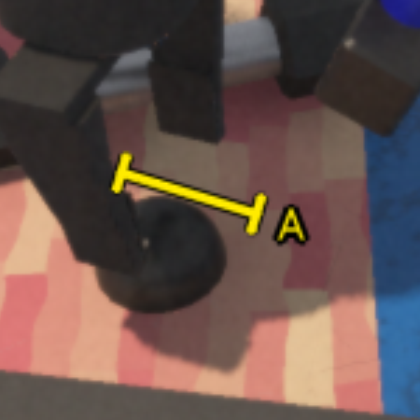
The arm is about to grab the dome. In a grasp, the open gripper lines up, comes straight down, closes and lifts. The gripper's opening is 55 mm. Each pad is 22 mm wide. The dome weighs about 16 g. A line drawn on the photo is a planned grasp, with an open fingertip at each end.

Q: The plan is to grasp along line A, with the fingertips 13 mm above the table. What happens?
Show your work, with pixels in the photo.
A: Open fingertips: [121, 172] and [256, 214]
Way in: clear.
The fingers overlap it by 7 mm from their tips.
They meet a corner or a slope.
That's too steep for friction to hold.
Answer: It slips out as the fingers close.
